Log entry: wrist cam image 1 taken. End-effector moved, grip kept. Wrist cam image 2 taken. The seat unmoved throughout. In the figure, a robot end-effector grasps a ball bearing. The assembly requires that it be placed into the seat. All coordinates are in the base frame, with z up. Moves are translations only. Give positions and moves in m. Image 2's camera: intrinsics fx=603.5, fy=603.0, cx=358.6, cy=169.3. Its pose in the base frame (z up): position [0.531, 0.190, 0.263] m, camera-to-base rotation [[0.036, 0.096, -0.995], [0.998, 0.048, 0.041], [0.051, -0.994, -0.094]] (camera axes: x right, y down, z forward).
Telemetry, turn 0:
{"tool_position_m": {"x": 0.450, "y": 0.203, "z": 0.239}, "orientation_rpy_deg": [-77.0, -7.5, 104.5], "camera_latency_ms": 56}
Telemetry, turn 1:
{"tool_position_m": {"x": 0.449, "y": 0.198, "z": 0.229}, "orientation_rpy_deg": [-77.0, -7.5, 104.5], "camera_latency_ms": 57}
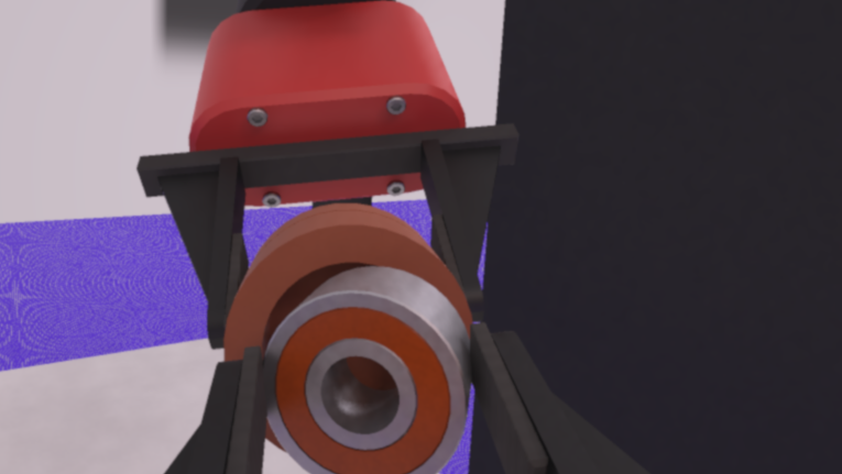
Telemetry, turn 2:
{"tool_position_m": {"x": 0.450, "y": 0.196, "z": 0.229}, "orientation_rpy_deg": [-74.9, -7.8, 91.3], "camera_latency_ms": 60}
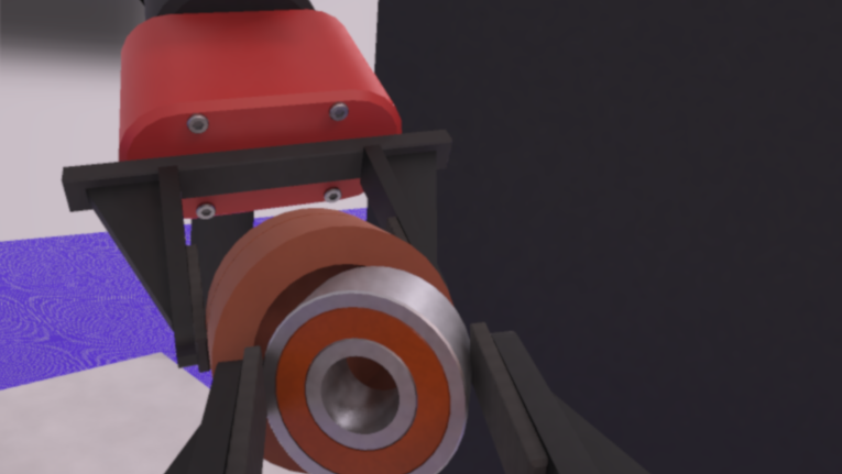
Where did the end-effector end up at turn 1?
{"x": 0.449, "y": 0.198, "z": 0.229}
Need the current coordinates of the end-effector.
{"x": 0.450, "y": 0.196, "z": 0.229}
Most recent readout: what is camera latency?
60 ms
